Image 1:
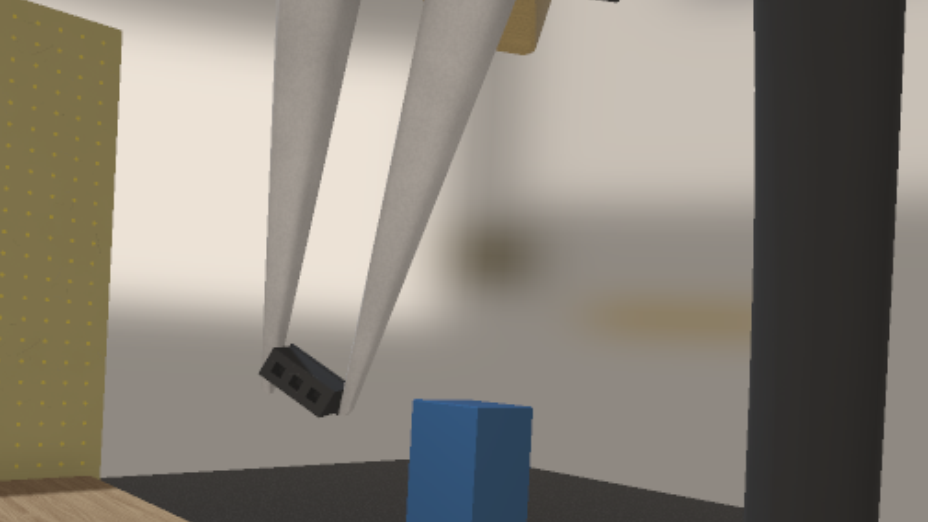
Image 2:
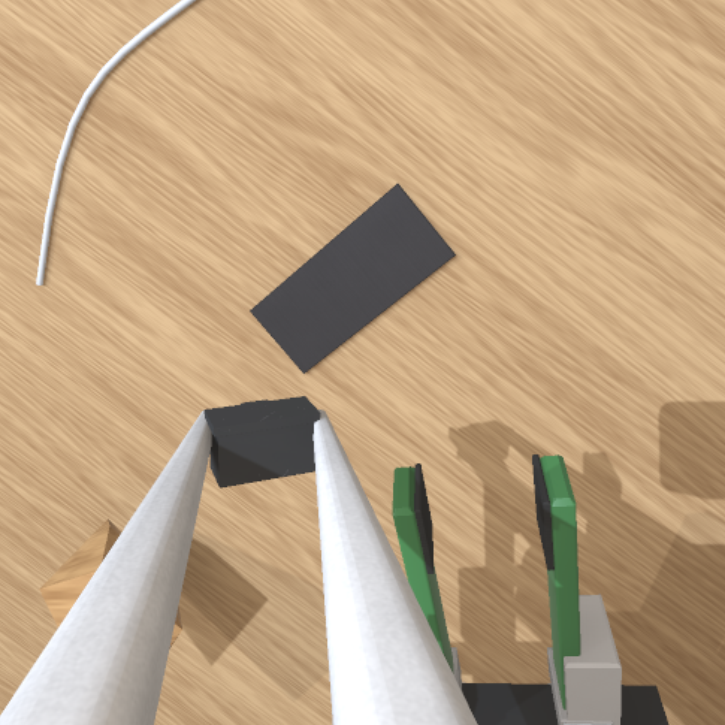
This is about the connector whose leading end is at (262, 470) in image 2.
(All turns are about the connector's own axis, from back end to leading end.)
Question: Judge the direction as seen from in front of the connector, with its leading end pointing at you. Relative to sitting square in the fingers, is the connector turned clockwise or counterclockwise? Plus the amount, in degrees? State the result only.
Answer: clockwise, 19.1°
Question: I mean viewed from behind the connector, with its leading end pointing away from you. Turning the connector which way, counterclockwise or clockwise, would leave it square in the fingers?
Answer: clockwise
